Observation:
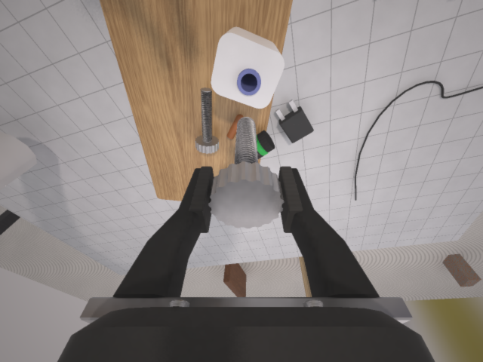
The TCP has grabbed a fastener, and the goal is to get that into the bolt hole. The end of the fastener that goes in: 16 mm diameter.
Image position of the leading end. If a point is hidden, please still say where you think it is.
[246, 125]
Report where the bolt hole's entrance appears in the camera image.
[249, 83]
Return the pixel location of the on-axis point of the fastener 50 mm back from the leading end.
[246, 159]
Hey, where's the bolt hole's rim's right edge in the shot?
[257, 83]
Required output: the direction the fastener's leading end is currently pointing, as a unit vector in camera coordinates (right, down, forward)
[0.00, -0.68, 0.73]
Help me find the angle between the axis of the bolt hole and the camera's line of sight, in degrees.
14 degrees
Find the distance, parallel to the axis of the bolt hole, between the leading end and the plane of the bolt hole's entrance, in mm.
Hard to tell when looking along the axis: about 36 to 58 mm. A side view would help.
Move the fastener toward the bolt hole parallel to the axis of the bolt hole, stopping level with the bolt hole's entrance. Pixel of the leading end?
[247, 102]
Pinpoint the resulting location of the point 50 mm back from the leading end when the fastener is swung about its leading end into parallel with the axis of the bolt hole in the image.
[244, 158]
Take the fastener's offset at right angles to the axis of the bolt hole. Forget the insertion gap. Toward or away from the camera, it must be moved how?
Toward the camera
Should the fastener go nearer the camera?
Yes
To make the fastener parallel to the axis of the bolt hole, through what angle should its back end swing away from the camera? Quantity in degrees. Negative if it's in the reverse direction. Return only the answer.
-1
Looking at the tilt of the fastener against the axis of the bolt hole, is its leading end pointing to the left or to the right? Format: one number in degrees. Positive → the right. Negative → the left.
-2
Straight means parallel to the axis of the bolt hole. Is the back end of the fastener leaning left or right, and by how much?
Right, 2°
